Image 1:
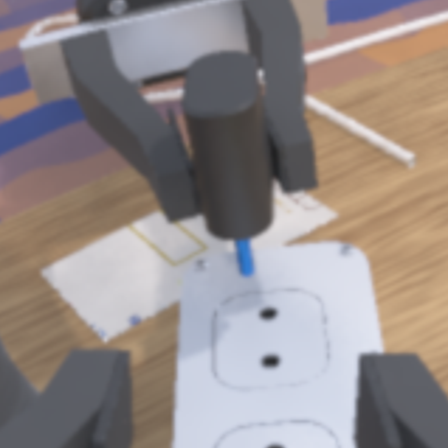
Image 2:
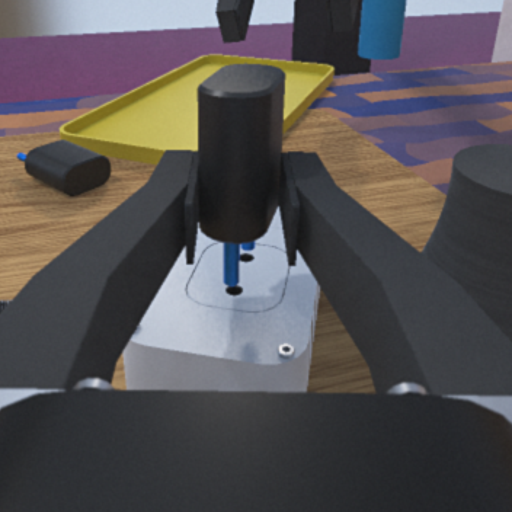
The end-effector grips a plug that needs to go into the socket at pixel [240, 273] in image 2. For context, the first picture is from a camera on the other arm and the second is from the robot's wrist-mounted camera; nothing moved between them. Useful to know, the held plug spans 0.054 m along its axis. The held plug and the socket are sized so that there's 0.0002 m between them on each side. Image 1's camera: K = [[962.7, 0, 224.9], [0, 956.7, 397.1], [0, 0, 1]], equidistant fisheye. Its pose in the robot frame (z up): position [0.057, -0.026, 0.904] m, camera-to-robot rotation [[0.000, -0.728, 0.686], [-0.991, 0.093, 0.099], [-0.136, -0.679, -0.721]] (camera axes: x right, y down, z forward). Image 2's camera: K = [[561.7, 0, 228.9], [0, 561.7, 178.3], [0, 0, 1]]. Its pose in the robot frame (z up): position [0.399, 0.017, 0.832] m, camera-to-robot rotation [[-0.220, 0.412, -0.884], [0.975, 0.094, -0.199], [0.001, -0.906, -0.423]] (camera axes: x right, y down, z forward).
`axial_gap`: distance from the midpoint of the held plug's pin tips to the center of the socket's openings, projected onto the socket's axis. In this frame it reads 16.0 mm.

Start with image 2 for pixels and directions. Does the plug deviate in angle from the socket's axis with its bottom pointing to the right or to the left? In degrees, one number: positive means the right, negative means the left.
-1
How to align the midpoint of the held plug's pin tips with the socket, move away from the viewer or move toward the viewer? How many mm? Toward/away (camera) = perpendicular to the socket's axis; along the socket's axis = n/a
19.0 mm away
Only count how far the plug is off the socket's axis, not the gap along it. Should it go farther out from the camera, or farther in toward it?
Farther out from the camera, 19.0 mm.
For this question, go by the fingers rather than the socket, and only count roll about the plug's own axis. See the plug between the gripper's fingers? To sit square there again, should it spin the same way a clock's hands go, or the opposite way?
It should spin the opposite way to a clock's hands, by 15°.
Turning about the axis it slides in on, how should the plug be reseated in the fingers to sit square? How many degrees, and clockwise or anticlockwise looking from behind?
15 degrees anticlockwise
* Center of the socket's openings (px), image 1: (269, 336)
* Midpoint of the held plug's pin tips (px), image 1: (248, 250)
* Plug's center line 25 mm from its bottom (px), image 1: (236, 177)
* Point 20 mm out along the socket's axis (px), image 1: (261, 280)
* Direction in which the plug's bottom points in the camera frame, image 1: [0.14, 0.66, 0.74]
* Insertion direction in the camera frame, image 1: [0.14, 0.68, 0.72]
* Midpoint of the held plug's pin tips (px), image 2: (239, 264)
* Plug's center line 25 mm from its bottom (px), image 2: (241, 185)
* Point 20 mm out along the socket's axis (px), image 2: (241, 219)
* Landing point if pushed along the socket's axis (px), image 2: (239, 309)
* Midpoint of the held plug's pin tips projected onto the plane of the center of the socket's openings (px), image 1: (254, 293)
